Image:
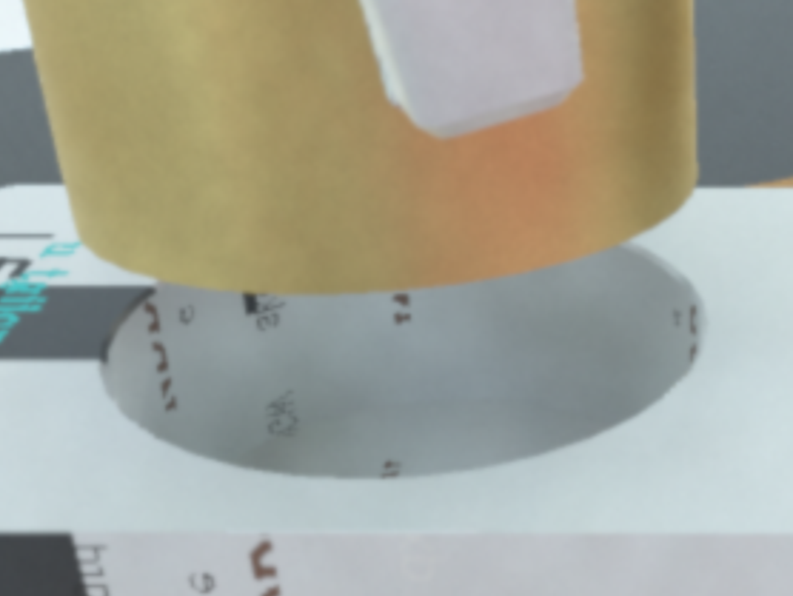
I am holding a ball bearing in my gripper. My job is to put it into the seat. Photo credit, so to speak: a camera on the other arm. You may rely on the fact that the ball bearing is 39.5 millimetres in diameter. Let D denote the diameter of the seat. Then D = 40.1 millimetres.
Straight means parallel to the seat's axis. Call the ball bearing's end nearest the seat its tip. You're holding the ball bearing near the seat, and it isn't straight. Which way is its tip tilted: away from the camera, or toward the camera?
toward
